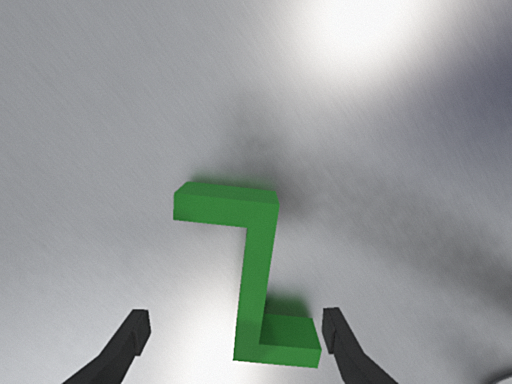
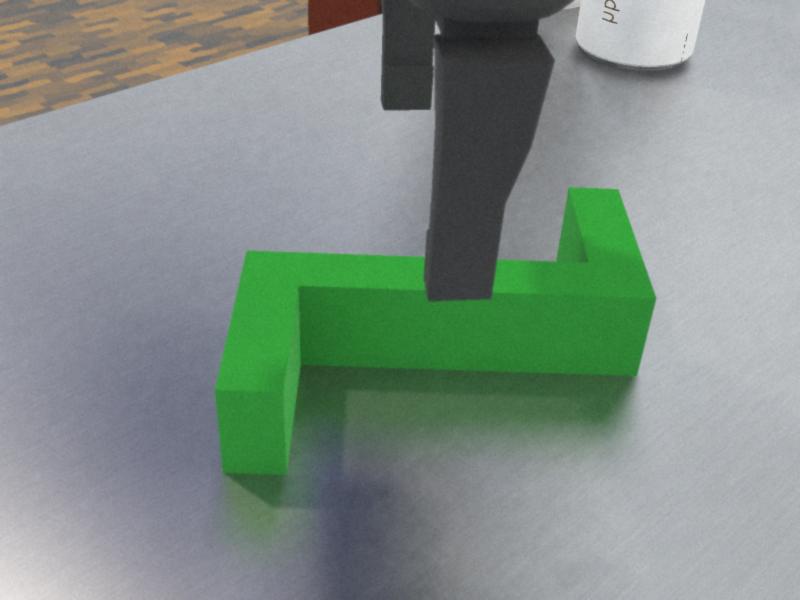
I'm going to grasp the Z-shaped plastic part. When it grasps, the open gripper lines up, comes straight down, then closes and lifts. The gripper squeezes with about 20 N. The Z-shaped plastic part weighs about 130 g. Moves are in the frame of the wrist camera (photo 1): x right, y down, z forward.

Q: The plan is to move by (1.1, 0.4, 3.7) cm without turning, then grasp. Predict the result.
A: The fingers miss it, and close on air.

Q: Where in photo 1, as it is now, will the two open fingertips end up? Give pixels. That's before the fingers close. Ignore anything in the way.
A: (188, 299) and (323, 298)

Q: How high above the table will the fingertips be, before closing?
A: 3.8 cm

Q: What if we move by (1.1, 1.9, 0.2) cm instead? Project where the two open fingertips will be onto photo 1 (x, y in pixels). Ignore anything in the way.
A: (171, 353) and (340, 351)

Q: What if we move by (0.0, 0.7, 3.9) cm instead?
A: (173, 303) and (307, 302)

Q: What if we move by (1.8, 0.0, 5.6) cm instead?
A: (203, 283) and (326, 282)

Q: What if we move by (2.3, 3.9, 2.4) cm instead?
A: (202, 361) and (348, 360)

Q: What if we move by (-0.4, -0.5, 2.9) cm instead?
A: (163, 291) and (305, 290)
